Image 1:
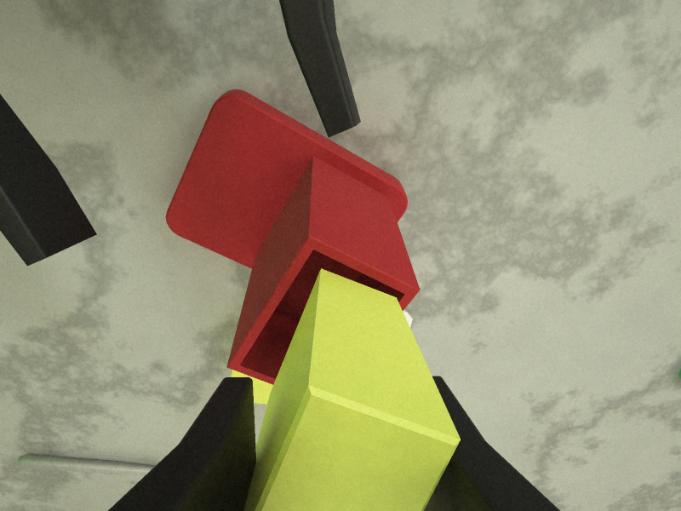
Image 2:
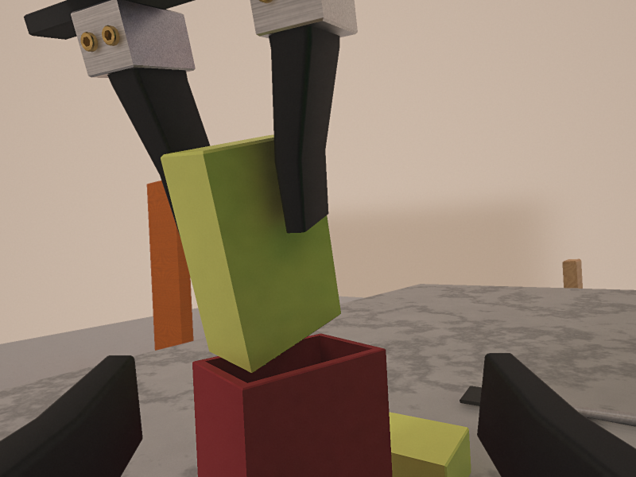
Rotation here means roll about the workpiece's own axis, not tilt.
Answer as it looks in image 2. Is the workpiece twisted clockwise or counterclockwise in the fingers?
Clockwise
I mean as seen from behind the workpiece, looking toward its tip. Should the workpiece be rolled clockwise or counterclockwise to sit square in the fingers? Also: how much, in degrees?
Counterclockwise, 22°
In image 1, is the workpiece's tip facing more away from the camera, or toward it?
Away
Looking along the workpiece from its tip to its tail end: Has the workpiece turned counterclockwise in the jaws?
Yes
